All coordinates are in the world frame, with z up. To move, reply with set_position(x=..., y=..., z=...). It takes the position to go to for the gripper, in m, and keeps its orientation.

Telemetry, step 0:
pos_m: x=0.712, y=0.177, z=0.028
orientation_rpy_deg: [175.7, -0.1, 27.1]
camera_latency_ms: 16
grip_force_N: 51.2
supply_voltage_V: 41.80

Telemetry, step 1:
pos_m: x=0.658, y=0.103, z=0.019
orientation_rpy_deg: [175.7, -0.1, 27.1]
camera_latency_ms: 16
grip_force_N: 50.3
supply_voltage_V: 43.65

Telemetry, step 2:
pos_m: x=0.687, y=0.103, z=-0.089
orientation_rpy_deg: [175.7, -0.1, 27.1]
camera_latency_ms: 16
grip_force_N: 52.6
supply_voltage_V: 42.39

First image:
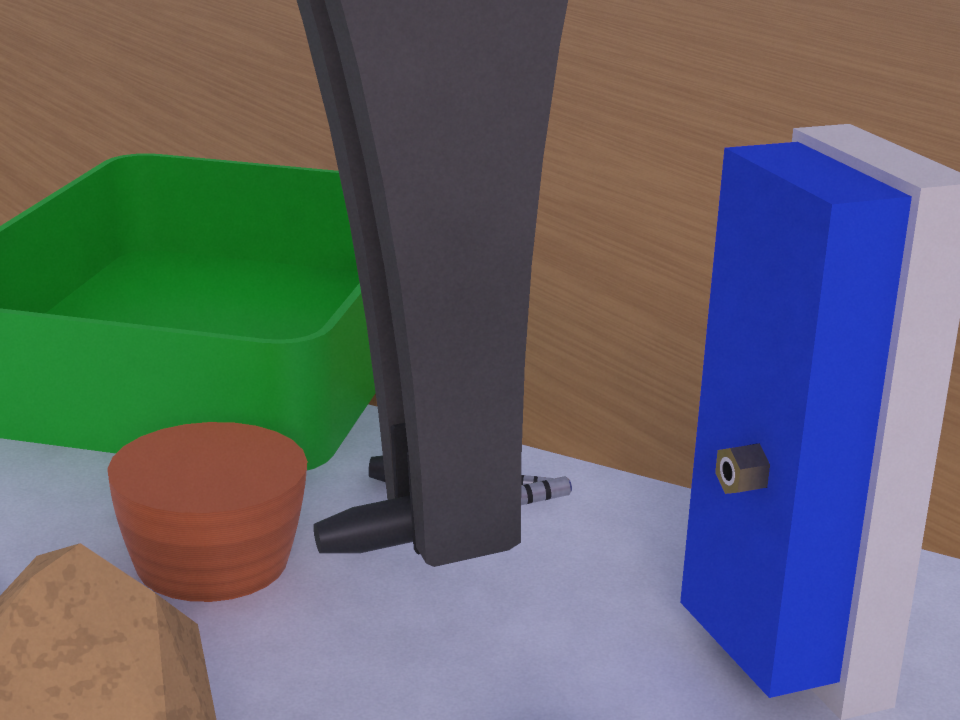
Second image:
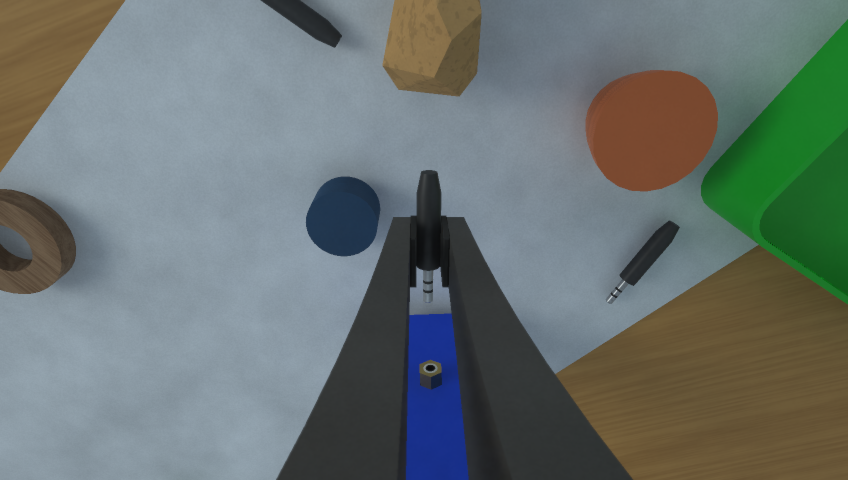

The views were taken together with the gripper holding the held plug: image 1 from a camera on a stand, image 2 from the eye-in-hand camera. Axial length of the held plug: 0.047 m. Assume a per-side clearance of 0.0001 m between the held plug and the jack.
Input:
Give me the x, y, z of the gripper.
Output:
x=0.687, y=0.103, z=-0.089

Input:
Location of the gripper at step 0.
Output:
x=0.712, y=0.177, z=0.028

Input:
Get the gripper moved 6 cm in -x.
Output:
set_position(x=0.627, y=0.103, z=-0.089)

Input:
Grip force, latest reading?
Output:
52.6 N
